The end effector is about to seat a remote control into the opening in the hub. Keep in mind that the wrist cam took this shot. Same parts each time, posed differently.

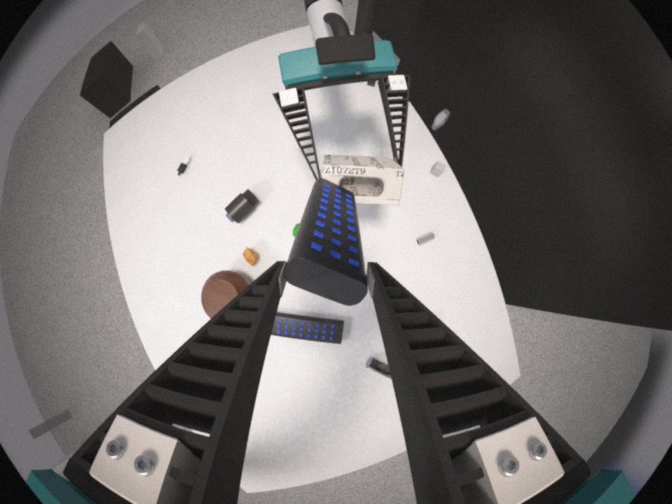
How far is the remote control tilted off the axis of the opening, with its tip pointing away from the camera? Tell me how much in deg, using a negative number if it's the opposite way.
1
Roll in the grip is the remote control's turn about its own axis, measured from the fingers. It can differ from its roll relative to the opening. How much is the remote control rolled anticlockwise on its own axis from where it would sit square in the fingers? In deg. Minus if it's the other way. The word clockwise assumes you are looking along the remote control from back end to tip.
-25
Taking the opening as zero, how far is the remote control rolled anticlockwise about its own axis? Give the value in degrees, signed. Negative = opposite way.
-25

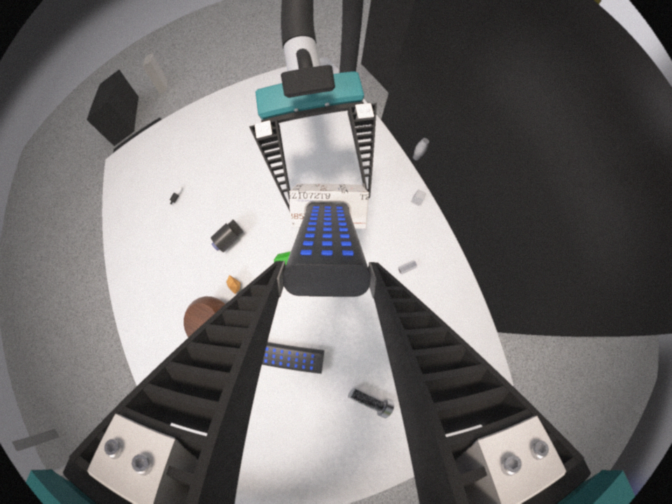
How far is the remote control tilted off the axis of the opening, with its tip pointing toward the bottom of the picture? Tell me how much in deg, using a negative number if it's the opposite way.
0
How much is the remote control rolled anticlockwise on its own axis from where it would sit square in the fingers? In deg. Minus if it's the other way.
0
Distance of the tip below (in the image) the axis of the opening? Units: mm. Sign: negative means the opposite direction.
0.0
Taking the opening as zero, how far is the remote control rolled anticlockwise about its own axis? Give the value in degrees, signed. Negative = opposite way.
0

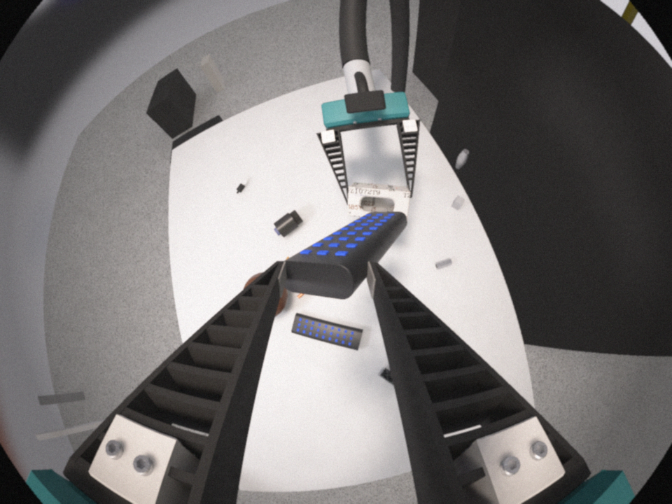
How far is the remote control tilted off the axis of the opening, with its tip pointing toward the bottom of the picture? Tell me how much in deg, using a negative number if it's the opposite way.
1
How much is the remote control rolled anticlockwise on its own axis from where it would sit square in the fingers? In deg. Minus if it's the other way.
9
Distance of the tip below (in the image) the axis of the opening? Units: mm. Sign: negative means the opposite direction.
-0.6
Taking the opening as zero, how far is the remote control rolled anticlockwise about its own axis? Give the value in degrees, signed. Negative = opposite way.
10

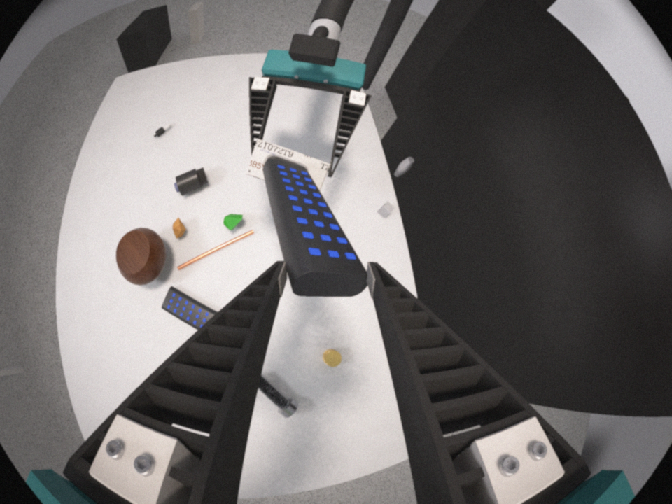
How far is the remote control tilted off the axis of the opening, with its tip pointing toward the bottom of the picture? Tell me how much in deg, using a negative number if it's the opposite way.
-23
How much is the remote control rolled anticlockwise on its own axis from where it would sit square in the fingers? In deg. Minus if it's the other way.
-25
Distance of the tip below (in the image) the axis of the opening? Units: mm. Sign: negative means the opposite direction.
1.0
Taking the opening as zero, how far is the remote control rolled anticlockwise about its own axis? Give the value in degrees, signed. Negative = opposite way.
0

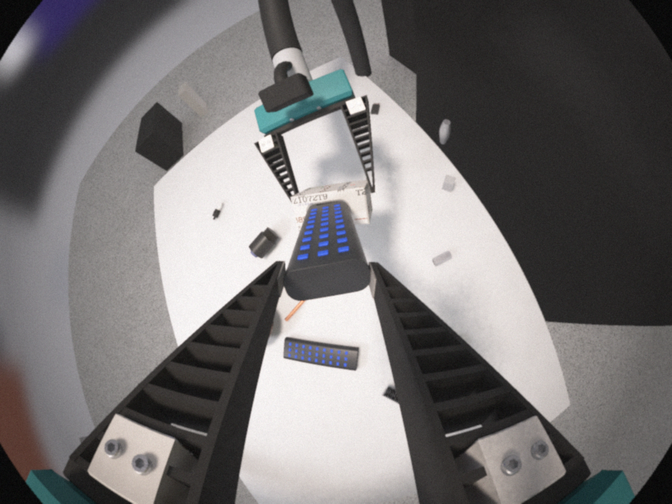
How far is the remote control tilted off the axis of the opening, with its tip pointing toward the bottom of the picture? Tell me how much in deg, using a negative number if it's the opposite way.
1
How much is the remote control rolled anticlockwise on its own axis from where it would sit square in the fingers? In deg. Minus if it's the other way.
12
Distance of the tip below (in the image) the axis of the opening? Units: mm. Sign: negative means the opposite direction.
-1.7
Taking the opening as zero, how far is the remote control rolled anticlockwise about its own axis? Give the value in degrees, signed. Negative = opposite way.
1

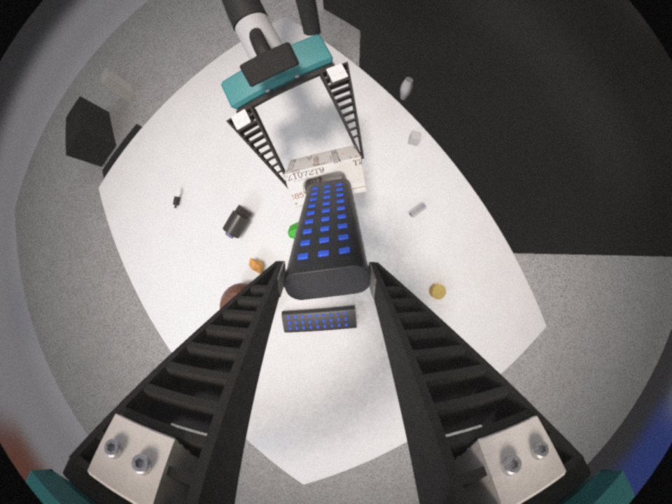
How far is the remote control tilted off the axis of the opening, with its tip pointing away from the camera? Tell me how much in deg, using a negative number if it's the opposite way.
2
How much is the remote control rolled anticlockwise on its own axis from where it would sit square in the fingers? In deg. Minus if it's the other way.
11
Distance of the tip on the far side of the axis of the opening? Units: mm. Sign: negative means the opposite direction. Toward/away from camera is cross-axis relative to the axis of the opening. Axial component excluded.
-0.3
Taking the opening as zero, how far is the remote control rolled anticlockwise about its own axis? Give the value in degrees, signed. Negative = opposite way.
-3

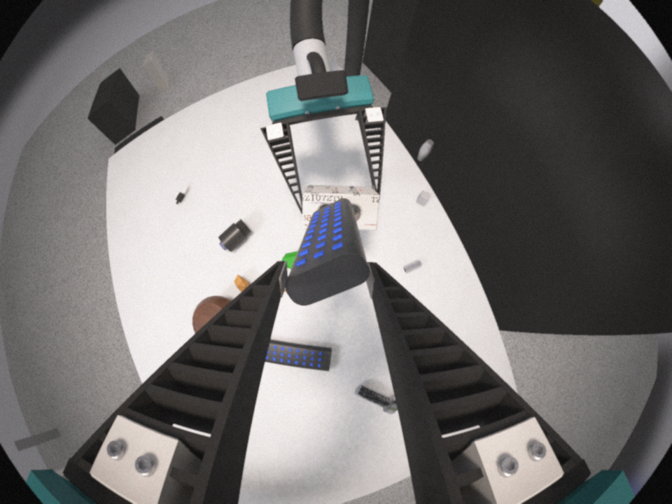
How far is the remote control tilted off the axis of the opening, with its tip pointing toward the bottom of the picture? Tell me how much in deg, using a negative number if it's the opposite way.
1
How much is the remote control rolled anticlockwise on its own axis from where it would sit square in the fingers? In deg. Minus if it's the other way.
27
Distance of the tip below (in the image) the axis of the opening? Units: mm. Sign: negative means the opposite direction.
-3.4
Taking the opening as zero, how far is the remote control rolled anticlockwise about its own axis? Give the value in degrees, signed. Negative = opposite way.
27

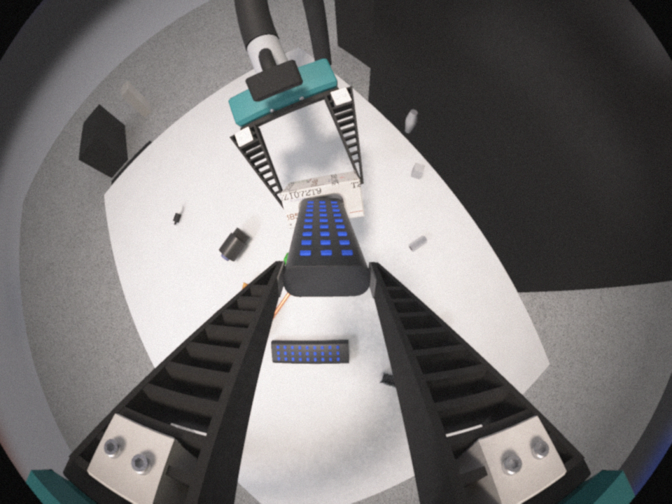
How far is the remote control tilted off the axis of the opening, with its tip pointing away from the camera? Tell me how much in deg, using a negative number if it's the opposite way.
1
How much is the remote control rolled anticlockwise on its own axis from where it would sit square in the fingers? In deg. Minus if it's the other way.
0
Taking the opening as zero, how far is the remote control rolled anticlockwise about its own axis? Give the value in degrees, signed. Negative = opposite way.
-11
